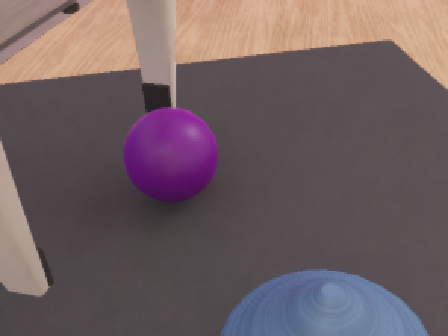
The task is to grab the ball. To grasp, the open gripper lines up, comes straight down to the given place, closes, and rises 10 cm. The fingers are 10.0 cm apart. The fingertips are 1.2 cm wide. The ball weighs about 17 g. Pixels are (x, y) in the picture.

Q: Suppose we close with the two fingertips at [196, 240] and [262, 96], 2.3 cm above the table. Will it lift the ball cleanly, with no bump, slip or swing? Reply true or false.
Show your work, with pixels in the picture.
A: Way in: clear.
Between the pads: nothing. They close 0.3 cm to the side of it.
Answer: false
